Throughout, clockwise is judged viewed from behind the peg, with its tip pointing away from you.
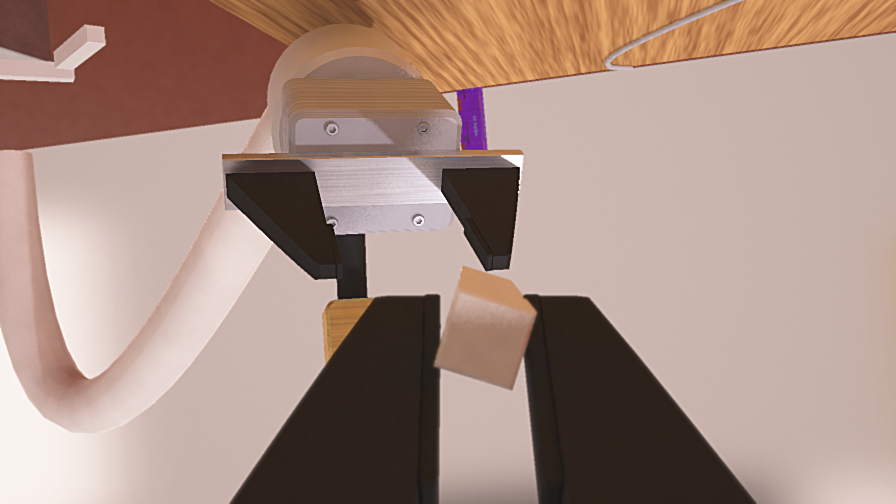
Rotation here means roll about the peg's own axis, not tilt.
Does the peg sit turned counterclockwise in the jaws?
no
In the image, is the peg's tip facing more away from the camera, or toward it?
away
